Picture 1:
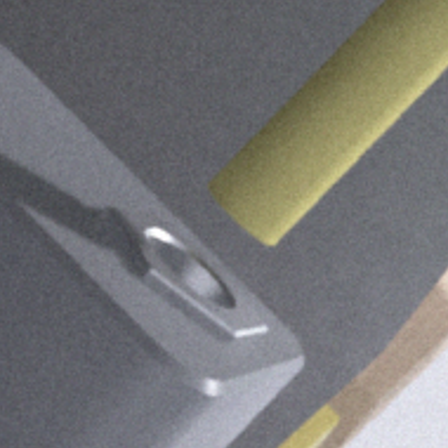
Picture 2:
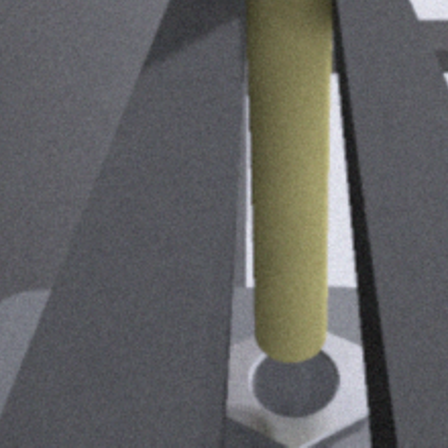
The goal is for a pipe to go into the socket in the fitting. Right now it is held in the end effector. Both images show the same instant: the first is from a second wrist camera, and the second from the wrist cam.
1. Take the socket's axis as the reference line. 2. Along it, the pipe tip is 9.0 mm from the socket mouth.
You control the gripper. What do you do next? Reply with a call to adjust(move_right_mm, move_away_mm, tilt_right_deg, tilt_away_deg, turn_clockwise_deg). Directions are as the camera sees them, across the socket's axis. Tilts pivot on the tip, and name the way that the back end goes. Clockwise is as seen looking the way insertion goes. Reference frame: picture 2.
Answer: adjust(0.4, -0.7, -1, 0, 0)
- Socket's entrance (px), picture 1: [191, 268]
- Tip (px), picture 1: [240, 214]
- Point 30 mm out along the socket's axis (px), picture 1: [357, 93]
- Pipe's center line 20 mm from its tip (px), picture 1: [352, 99]
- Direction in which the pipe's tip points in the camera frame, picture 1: [-0.70, 0.71, 0.04]
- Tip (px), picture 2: [290, 333]
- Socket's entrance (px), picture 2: [294, 378]
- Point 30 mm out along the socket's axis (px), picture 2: [290, 229]
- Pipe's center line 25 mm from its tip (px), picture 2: [289, 204]
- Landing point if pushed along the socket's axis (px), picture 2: [291, 375]
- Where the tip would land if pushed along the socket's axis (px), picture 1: [191, 266]
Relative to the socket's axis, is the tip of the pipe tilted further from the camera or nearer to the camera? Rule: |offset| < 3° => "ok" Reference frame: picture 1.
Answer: ok
